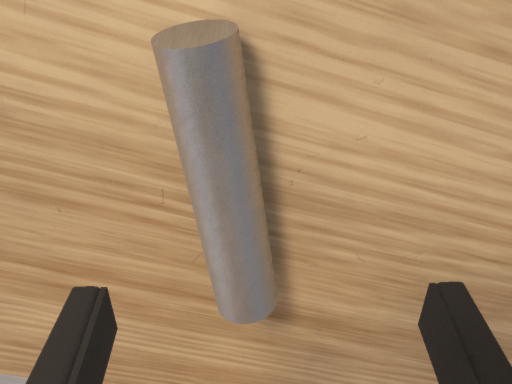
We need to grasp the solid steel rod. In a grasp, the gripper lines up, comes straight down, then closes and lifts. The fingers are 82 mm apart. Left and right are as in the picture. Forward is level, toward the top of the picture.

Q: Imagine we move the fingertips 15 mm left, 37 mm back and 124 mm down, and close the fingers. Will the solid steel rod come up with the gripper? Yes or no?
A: Yes

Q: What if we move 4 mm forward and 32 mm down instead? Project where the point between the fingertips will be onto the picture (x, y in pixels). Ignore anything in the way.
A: (265, 219)

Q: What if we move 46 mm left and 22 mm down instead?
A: (111, 252)

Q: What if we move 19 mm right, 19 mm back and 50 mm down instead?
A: (315, 237)

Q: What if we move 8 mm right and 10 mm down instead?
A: (297, 278)

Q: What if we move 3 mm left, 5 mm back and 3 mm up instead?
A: (258, 327)

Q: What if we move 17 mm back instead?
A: (267, 346)

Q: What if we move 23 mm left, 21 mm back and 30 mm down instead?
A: (195, 279)

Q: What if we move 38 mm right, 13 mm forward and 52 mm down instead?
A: (377, 160)
